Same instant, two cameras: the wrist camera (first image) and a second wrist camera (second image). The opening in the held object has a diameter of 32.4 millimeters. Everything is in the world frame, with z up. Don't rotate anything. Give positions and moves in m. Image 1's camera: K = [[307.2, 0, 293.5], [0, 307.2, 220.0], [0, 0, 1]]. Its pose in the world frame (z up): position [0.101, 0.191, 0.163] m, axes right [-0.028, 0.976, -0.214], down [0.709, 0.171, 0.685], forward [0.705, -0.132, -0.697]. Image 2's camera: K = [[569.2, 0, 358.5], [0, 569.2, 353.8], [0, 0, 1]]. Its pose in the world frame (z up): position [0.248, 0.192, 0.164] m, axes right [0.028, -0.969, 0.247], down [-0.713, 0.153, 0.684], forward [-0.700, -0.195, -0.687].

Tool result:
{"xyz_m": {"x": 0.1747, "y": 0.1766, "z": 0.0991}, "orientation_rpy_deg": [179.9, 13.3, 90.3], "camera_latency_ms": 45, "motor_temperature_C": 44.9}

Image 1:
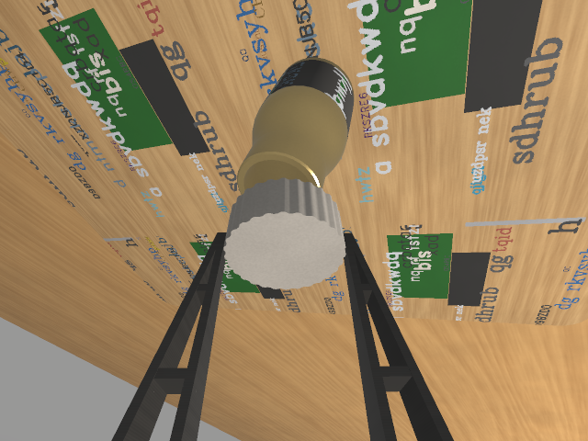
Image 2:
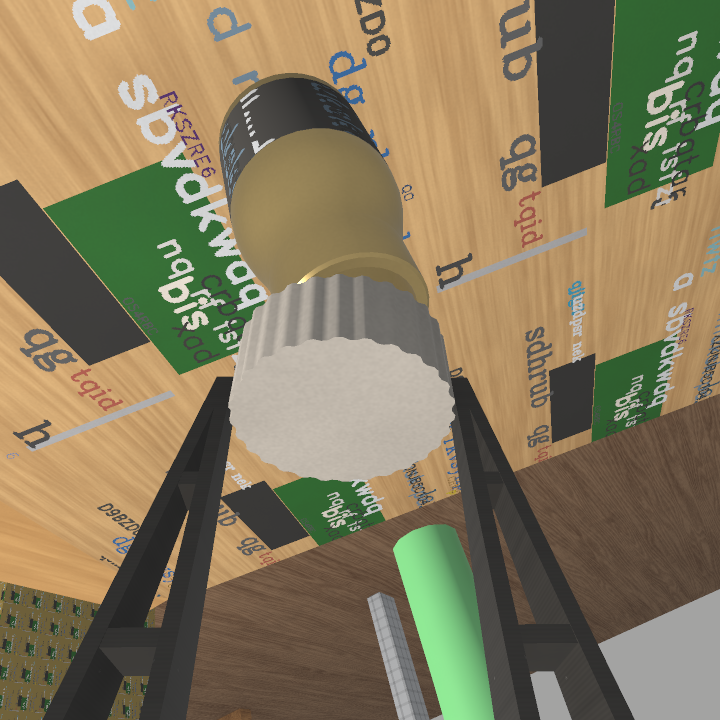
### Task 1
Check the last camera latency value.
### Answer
45 ms
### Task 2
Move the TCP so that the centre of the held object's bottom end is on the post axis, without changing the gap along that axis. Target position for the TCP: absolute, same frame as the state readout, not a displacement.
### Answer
{"x": 0.1719, "y": 0.1708, "z": 0.0991}
